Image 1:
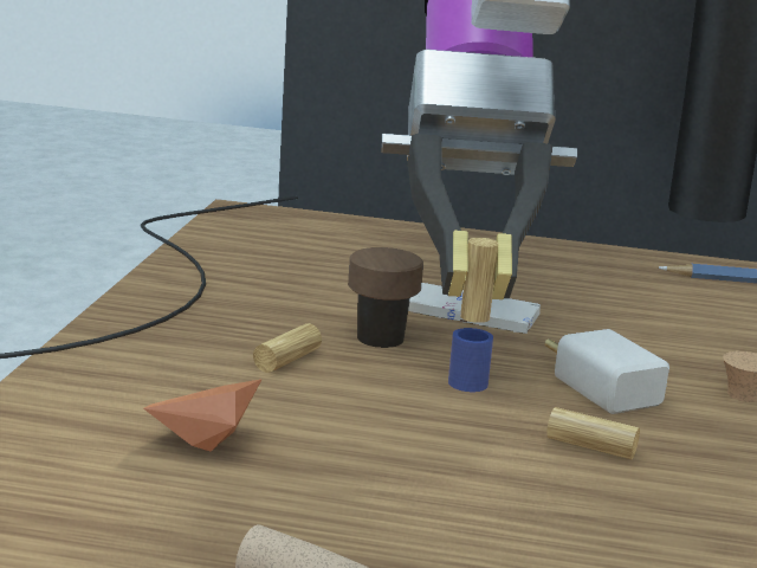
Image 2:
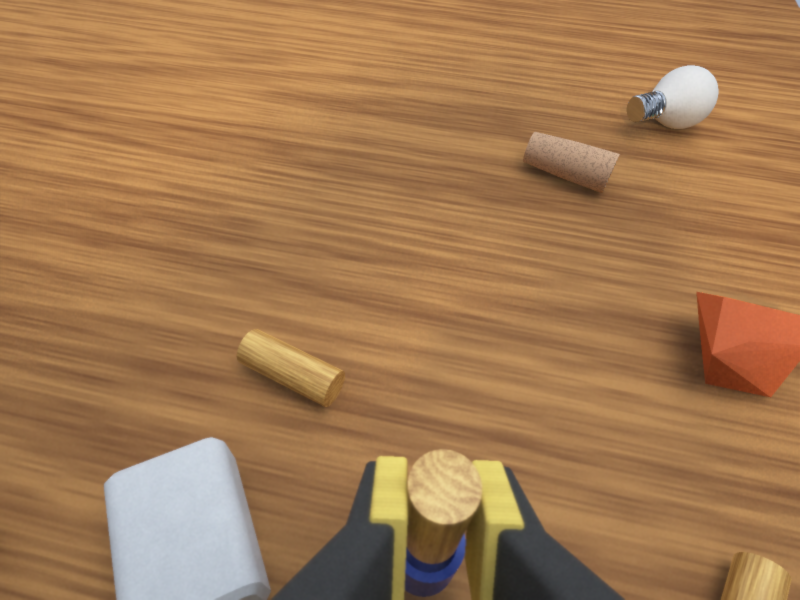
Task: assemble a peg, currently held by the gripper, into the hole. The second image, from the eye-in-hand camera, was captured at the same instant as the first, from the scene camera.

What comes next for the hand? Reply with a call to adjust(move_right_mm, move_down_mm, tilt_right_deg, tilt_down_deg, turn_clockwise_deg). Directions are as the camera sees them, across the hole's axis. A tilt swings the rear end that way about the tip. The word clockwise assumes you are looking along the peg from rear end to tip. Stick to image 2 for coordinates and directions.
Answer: adjust(0.0, 0.0, 0, 0, 0)
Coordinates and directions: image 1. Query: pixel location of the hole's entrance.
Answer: (473, 335)
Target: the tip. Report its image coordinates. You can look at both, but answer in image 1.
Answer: (475, 317)
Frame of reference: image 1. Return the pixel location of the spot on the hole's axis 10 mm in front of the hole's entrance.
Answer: (475, 315)
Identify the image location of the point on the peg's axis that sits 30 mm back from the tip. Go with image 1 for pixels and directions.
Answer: (481, 257)
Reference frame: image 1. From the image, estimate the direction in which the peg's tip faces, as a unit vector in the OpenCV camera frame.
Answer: [-0.08, 0.94, 0.33]
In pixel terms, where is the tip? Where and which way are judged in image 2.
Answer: (431, 532)
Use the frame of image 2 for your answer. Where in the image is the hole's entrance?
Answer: (428, 541)
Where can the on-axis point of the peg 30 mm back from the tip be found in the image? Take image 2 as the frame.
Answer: (441, 496)
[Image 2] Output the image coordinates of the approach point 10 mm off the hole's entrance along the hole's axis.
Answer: (431, 532)
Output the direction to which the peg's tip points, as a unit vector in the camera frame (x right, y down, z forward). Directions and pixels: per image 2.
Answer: [-0.01, 0.59, 0.81]
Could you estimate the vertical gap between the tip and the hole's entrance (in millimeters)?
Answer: 9.2 mm
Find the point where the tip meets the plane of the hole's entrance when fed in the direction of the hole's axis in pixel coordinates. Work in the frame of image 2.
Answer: (428, 541)
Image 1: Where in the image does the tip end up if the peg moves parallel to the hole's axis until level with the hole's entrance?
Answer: (473, 335)
